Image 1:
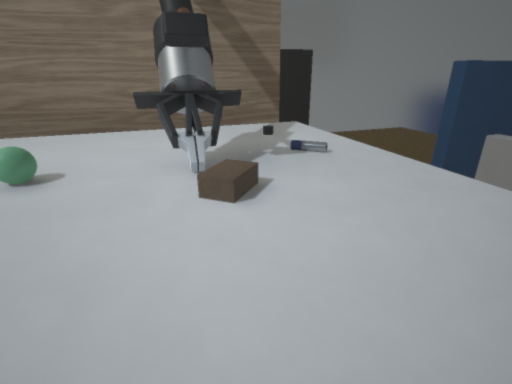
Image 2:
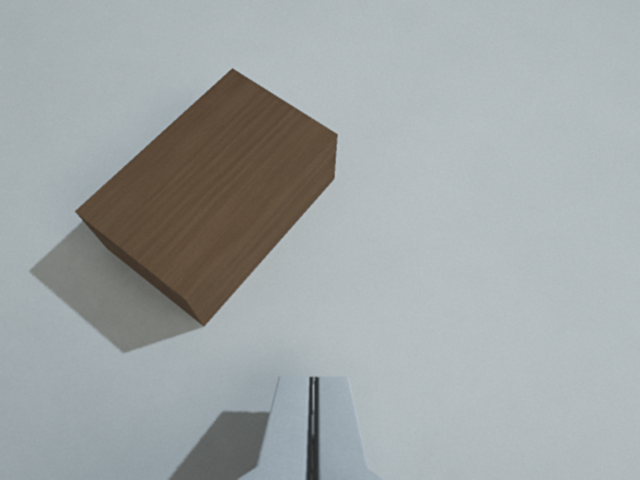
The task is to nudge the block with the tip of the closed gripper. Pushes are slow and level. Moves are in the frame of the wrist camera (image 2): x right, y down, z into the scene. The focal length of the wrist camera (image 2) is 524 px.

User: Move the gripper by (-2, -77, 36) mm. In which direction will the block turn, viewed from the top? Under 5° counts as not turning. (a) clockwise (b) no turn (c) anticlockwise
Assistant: c

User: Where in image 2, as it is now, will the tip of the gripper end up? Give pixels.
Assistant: (308, 107)

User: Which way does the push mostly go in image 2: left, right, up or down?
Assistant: up

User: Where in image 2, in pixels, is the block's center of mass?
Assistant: (218, 193)

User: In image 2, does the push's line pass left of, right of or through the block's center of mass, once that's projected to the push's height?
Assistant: Right of it
